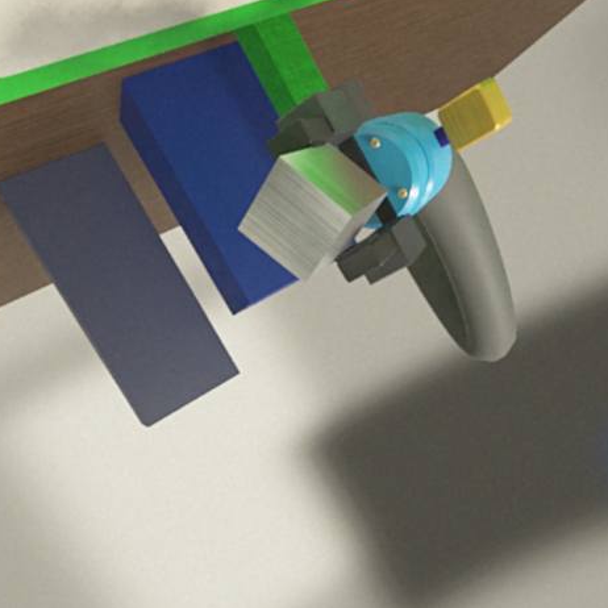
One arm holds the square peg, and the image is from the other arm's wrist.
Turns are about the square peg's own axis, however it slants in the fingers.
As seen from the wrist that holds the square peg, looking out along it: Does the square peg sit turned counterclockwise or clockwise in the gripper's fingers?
Clockwise
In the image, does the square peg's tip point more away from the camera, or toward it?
Toward
